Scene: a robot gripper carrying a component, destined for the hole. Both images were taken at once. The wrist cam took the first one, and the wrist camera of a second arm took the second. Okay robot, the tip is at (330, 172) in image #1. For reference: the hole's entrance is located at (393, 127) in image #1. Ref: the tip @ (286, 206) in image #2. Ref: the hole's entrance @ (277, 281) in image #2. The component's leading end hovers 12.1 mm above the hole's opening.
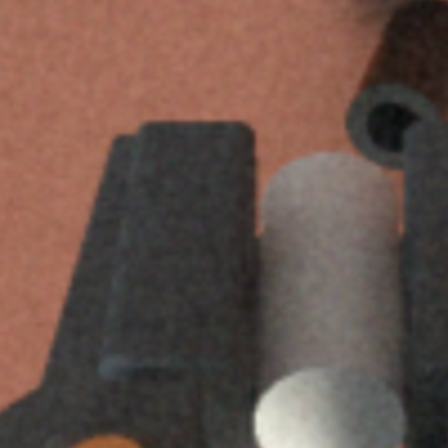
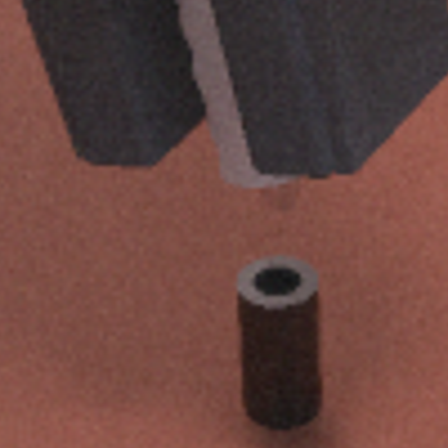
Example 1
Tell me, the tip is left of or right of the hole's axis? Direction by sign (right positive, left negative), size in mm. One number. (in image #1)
-3.4
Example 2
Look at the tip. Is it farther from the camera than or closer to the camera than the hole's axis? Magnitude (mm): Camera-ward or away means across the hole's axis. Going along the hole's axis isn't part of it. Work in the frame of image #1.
closer, 1.4 mm
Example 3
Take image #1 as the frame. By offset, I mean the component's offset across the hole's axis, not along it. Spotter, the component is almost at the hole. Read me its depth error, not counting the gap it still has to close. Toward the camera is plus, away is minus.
+1.4 mm
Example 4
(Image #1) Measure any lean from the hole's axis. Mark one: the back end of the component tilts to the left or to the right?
right
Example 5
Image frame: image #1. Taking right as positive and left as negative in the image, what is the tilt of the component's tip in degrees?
-13°
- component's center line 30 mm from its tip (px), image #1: (330, 420)
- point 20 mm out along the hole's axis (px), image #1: (340, 256)
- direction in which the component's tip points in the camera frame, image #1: [0.00, -0.58, 0.81]
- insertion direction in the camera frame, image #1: [0.23, -0.54, 0.81]
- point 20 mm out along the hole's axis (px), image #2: (270, 122)
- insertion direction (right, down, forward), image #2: [0.05, 0.82, 0.56]
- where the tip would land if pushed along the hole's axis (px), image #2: (289, 301)
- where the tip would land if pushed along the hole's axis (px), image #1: (363, 99)
